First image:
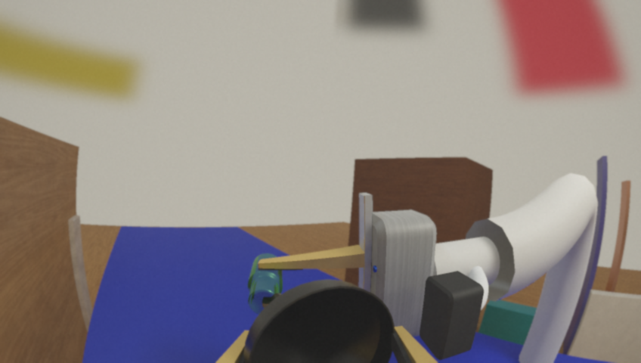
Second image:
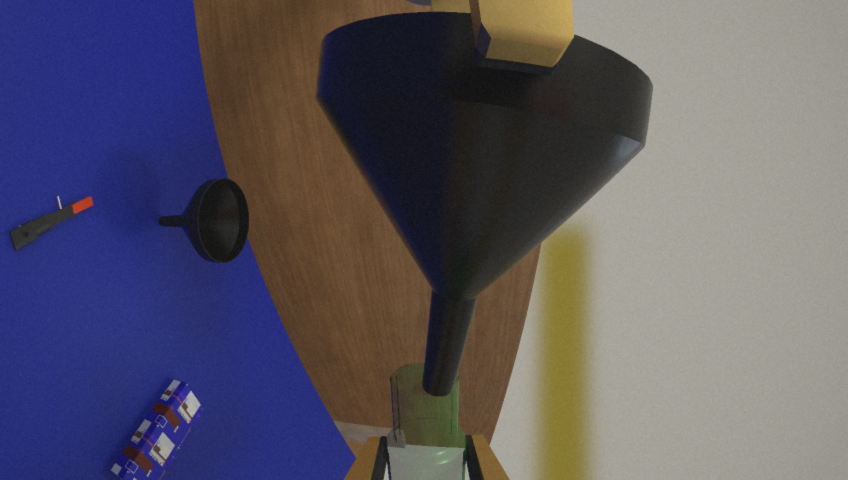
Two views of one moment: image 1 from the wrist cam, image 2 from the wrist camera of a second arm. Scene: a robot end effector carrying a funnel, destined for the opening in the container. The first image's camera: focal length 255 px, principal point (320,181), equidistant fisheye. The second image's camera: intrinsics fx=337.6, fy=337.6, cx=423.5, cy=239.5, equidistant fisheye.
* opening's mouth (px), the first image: (263,302)
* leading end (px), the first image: (277,298)
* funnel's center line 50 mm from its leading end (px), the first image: (304,331)
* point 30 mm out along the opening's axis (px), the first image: (260,328)
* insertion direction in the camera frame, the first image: [-0.15, -0.04, 0.99]
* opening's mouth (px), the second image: (424,376)
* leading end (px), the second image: (437,385)
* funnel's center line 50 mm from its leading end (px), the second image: (469,202)
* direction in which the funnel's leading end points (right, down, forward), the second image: [-0.11, 0.94, 0.34]
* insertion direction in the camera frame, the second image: [0.02, 1.00, 0.07]
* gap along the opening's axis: 1.9 mm
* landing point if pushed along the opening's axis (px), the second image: (437,391)
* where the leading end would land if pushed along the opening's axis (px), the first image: (277,297)
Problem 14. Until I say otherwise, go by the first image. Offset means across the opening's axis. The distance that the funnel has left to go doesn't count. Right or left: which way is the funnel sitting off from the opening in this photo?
right
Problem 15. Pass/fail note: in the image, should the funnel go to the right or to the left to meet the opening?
To the left
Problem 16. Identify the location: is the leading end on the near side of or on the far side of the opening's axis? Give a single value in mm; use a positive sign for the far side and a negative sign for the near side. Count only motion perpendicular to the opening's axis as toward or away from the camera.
-4.9
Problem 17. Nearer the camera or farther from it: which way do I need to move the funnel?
Farther from it.
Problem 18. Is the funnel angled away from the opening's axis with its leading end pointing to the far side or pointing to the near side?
far side
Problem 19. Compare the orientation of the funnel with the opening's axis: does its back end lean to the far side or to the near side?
near side
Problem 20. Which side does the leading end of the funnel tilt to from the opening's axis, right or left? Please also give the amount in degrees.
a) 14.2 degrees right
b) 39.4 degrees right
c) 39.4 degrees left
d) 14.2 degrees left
d
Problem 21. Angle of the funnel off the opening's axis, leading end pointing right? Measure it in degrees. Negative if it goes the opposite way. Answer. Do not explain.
-14.2
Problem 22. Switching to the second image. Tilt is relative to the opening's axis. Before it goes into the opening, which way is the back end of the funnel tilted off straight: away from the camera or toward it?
The back end is tilted 15.5° toward the camera.
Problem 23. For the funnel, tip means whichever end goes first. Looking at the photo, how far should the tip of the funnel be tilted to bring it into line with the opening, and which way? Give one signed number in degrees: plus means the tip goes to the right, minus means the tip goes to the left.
7.6°
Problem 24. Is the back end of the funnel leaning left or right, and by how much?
Right, 7.6°
